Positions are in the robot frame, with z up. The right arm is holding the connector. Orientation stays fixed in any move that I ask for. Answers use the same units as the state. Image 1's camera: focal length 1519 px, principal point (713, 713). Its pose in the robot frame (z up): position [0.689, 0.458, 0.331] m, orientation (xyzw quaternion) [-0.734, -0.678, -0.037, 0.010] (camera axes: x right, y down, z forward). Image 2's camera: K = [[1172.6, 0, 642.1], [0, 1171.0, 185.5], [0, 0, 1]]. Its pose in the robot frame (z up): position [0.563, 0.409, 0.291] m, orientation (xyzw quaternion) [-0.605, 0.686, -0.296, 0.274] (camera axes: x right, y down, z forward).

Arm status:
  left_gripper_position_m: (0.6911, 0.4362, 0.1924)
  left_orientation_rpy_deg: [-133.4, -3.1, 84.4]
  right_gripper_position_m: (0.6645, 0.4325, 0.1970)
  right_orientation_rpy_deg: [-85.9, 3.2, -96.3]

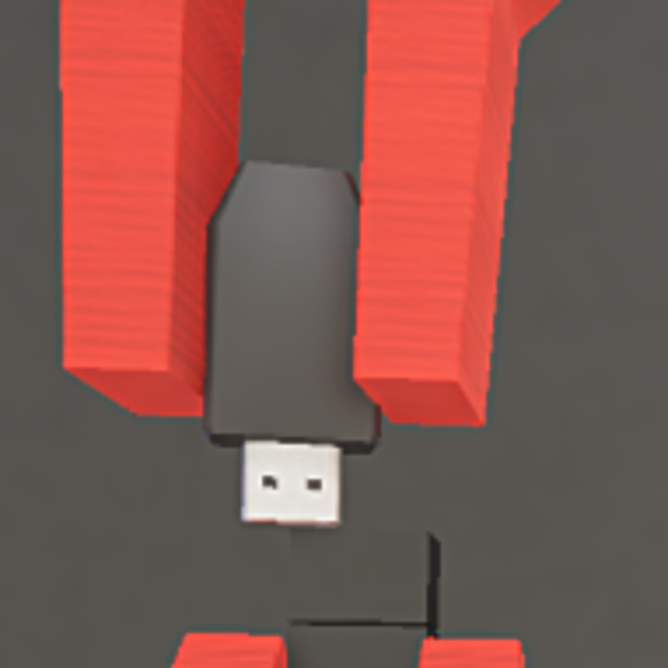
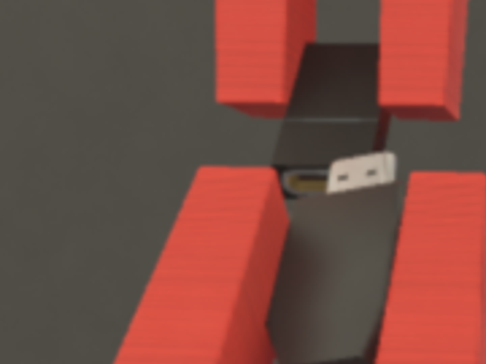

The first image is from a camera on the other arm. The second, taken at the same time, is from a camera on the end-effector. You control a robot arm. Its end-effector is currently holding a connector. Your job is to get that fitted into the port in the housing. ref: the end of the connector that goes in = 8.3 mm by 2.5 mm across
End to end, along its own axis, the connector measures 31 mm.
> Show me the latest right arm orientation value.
[-85.9, 3.2, -96.3]
